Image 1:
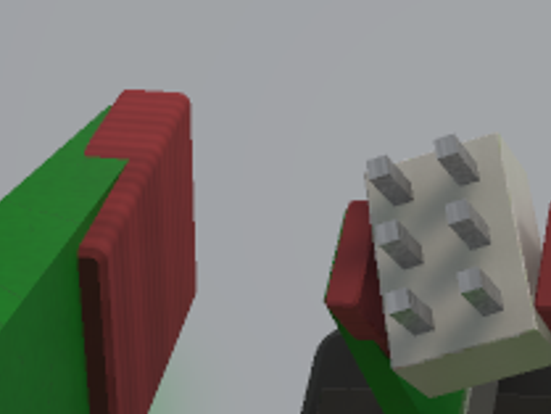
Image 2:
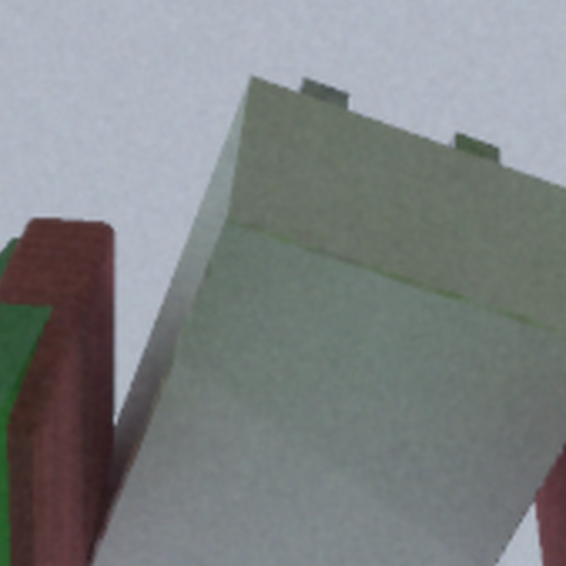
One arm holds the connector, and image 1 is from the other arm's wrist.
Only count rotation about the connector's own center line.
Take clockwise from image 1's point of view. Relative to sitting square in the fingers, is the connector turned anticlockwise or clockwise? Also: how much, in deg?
Anticlockwise, 17°
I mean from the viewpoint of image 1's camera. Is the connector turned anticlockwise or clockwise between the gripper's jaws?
Anticlockwise
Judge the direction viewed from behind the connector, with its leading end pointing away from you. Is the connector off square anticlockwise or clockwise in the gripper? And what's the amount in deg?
Clockwise, 17°
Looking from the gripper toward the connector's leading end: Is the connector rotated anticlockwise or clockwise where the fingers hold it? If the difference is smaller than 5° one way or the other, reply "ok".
Clockwise
